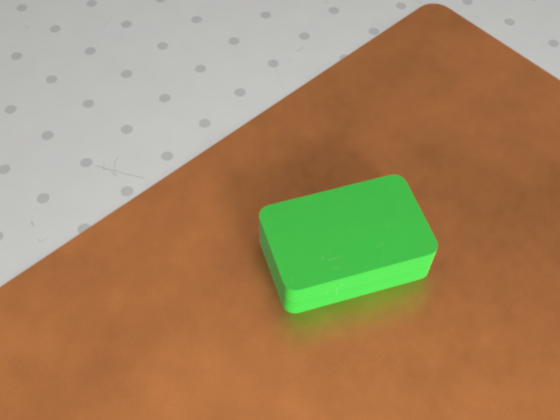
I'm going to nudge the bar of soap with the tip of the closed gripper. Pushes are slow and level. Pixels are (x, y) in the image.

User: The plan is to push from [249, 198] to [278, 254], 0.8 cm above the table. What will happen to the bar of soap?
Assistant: It slides, and turns counterclockwise by about 20° (seen from above).

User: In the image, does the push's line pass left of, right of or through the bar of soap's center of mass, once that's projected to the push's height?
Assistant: Left of it

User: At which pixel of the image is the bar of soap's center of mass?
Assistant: [345, 242]
